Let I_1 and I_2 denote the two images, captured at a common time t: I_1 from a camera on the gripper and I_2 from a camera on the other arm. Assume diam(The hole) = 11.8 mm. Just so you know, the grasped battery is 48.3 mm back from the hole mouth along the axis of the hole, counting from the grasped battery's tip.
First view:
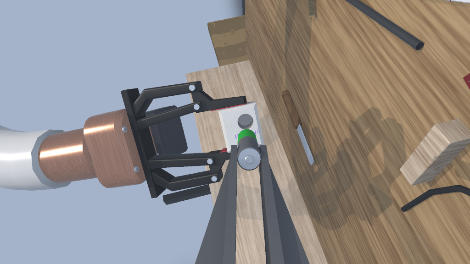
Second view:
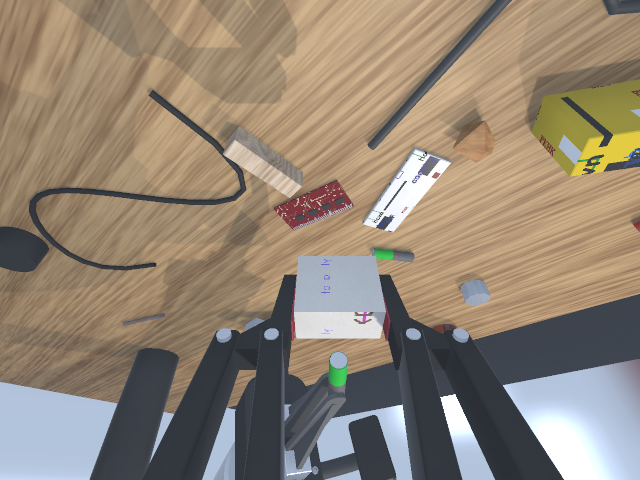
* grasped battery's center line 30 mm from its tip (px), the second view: [336, 384]
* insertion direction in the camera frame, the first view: [0.03, -0.19, 0.98]
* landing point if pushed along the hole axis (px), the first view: [245, 124]
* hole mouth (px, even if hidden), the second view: [346, 304]
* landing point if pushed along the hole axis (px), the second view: [342, 305]
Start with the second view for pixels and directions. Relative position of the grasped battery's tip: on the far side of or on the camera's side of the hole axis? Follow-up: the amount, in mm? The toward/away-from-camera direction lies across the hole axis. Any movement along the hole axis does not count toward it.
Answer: camera's side, 0.9 mm
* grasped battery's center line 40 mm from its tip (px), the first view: [249, 156]
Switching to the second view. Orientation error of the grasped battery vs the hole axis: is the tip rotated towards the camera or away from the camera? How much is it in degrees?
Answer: 0°
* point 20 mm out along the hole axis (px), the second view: [344, 329]
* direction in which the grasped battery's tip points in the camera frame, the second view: [0.00, -0.76, -0.65]
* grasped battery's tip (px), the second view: [338, 360]
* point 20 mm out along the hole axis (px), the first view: [246, 126]
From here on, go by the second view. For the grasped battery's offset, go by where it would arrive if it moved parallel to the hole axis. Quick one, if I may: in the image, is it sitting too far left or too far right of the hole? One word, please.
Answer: left
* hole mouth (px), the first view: [245, 121]
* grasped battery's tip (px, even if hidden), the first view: [246, 137]
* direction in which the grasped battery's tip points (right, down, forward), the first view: [0.03, -0.19, 0.98]
